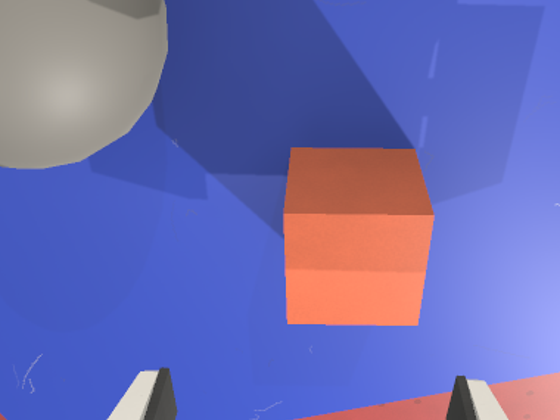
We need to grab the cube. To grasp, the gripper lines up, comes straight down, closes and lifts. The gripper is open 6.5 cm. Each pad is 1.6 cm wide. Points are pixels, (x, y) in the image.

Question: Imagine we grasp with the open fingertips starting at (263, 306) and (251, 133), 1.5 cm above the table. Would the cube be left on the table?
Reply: Yes.
